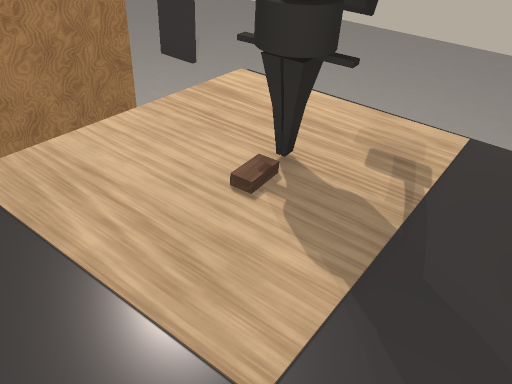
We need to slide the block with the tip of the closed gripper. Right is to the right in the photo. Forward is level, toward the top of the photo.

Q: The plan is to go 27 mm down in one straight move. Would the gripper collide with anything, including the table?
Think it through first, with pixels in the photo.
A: Path of the gripper's tip: [284, 152] to [282, 173]
Height above the table: 5 mm to -21 mm
After 6 mm, a finger hits the table at [288, 154].
Answer: Yes.
